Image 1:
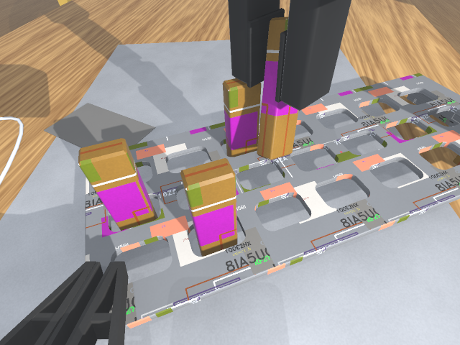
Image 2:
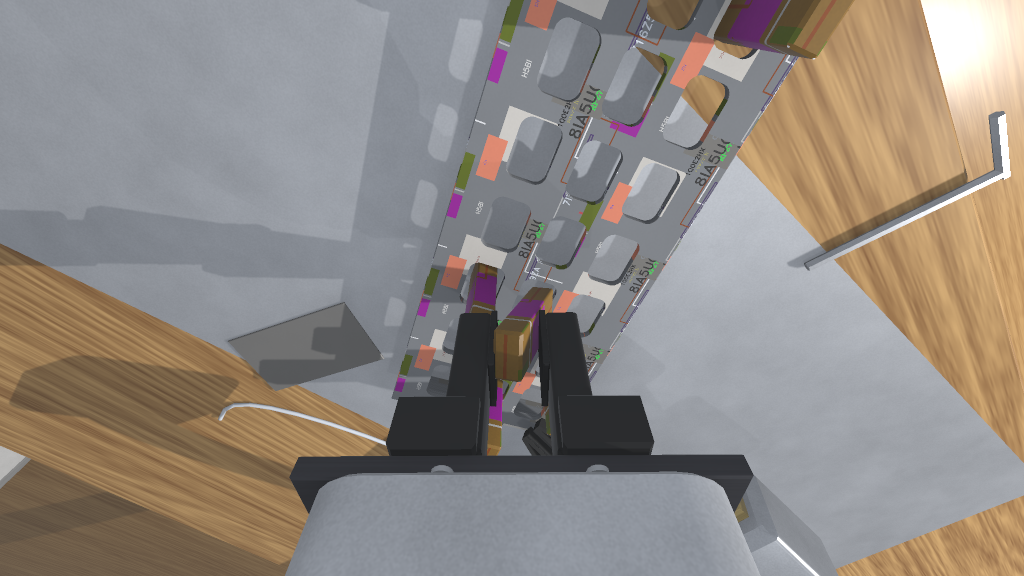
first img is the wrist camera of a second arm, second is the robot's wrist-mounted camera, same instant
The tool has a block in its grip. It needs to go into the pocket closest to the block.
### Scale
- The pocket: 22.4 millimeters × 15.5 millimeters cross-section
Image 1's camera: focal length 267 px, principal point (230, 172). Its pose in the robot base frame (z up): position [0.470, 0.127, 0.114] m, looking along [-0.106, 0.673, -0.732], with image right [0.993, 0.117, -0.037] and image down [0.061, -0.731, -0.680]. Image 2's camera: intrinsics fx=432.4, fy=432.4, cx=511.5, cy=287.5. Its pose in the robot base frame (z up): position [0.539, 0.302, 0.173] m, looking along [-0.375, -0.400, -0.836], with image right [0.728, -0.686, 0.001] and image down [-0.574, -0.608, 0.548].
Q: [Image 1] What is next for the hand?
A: Swing the block's tail end 24° toward the viewer, pivoting on its leading end. Twist it 21° clockwise, as seen from its tail end. Move the block 6.0 mm to the left and 2.5 mm toward the viewer. Then guide it straight in.
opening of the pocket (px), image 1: (260, 173)
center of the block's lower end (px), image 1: (274, 155)
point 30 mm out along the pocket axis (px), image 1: (263, 123)
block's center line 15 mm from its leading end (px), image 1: (278, 123)
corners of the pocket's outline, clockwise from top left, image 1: (233, 169), (273, 157), (288, 178), (244, 191)
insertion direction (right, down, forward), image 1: [0.04, 0.68, 0.73]
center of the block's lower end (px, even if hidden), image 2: (541, 305)
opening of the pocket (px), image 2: (533, 302)
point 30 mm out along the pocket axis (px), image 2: (536, 347)
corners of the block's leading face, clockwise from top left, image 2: (534, 288), (551, 290), (549, 322), (532, 320)
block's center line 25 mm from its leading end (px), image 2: (528, 324)
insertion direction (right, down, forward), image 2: [0.00, -0.55, 0.84]
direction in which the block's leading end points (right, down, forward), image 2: [0.25, -0.23, 0.94]
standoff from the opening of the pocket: 10.8 mm
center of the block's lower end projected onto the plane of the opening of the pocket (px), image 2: (540, 291)
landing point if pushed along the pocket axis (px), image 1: (272, 170)
